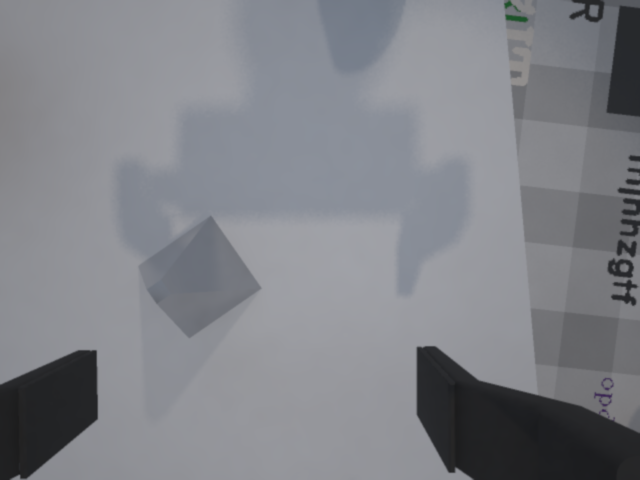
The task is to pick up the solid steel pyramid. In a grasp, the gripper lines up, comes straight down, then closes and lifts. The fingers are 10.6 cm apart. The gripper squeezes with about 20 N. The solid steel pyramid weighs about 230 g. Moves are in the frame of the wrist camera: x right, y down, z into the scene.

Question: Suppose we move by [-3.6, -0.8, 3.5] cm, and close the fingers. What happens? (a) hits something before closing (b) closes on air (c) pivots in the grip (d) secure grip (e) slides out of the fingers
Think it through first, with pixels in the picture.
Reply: Open fingertips: [71, 330] and [312, 327]
Their height above the table: 1.4 cm
Way in: clear.
The fingers overlap it by 1.9 cm from their tips.
They meet a corner or a slope.
That's too steep for friction to hold.
Answer: e
